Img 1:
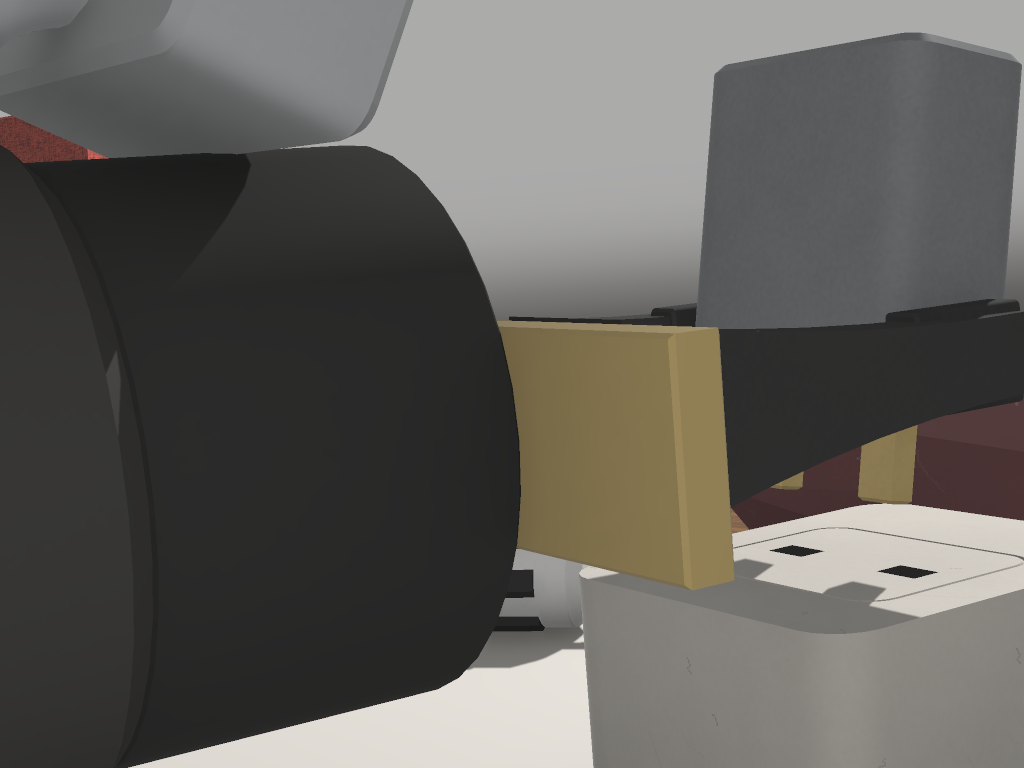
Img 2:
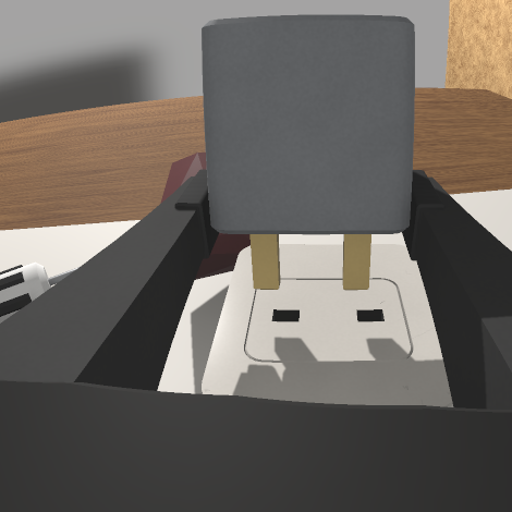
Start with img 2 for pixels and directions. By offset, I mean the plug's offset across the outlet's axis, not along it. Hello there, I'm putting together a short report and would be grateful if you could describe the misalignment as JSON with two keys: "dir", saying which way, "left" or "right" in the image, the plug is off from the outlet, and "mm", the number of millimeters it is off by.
{"dir": "left", "mm": 4.4}

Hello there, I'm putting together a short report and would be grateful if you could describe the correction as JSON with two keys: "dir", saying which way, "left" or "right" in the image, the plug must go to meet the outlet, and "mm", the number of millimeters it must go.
{"dir": "right", "mm": 4.4}

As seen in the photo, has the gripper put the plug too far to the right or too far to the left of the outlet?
It has put it too far to the left.

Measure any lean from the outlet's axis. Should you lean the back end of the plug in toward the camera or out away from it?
toward

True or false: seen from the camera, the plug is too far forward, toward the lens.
False

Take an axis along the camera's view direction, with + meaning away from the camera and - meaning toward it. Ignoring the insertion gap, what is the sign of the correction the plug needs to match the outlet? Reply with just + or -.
-
